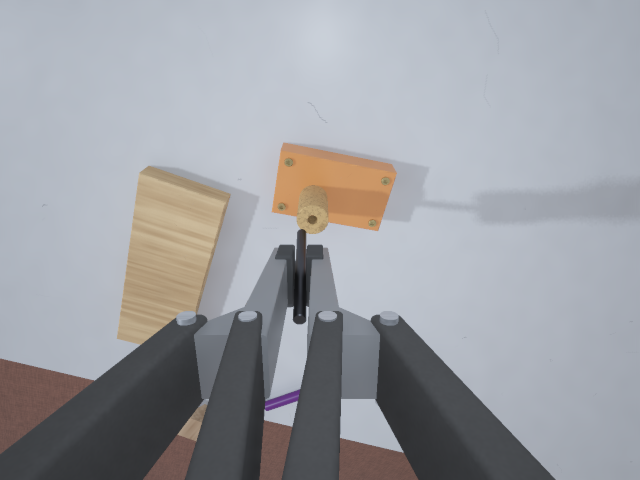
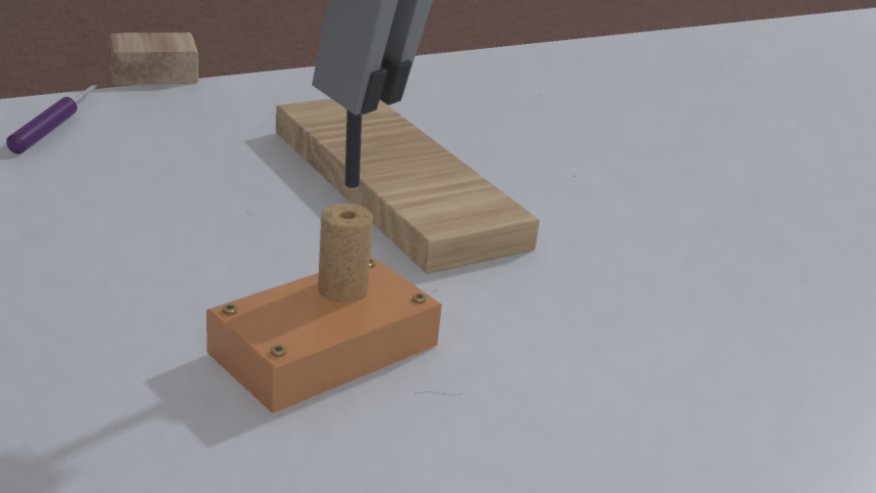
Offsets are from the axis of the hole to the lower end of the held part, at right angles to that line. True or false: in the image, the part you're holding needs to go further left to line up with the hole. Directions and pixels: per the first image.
False
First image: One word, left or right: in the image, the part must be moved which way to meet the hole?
right
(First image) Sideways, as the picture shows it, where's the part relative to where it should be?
Too far left
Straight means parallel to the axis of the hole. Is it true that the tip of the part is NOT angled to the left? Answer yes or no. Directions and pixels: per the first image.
no
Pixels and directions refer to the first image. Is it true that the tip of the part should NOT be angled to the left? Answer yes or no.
yes
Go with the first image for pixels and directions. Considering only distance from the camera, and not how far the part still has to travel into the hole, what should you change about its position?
Move it closer to the camera
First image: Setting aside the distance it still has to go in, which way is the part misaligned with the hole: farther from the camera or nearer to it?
Farther
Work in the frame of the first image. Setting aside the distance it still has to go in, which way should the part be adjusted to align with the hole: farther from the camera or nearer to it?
Nearer
